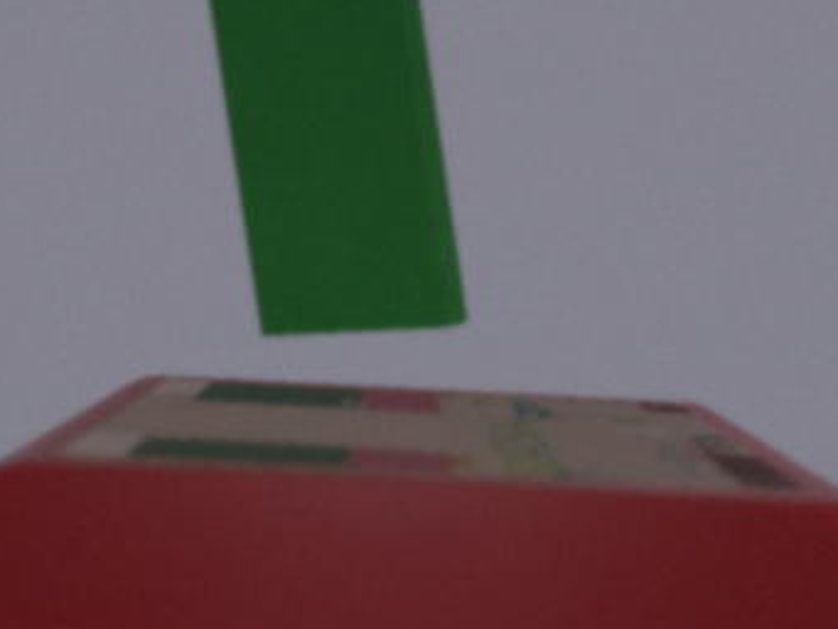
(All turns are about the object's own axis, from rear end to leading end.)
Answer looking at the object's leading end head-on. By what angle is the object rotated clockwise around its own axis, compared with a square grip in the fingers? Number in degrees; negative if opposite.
-6

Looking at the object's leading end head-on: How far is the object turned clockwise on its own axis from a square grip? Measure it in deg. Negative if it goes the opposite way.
-6

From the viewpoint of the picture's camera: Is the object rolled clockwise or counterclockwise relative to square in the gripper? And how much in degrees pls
6° clockwise

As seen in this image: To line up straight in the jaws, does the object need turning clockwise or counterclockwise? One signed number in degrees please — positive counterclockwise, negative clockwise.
6
